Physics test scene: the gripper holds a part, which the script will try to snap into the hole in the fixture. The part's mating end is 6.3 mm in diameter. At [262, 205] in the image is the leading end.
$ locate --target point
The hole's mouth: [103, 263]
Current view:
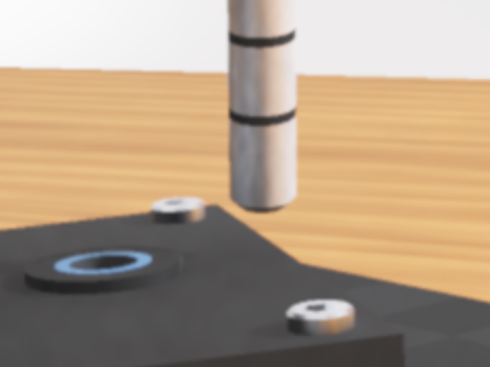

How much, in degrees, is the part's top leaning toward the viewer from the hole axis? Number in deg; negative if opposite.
+10
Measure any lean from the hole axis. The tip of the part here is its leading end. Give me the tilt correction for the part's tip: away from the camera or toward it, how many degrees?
Toward the camera, 10°
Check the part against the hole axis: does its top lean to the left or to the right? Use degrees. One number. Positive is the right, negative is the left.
+2
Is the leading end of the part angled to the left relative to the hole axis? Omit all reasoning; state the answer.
yes
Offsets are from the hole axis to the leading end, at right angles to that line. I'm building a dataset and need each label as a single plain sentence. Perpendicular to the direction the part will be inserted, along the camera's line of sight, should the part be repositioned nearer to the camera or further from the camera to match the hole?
It should be repositioned nearer to the camera.
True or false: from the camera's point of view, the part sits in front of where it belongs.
False
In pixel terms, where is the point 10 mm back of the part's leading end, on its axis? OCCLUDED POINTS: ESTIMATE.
[261, 104]
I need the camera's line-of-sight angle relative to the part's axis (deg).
69 degrees
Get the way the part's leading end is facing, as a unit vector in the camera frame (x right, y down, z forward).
[0.04, 0.86, 0.51]
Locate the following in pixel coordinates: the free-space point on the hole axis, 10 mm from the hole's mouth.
[94, 157]
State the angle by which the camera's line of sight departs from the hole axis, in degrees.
78 degrees
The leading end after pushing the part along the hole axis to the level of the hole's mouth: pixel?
[264, 237]
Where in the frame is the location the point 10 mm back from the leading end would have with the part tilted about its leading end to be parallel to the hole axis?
[256, 100]
